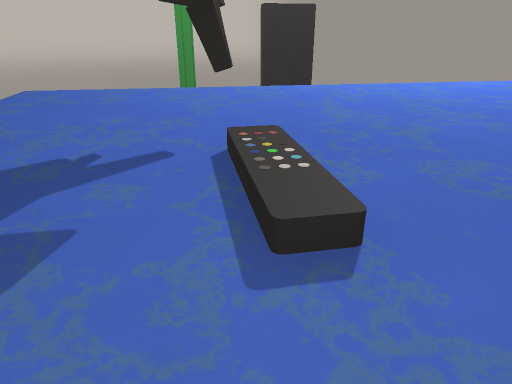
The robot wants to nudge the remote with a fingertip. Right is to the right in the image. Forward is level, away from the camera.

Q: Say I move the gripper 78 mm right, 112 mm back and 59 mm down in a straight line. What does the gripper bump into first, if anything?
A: The remote
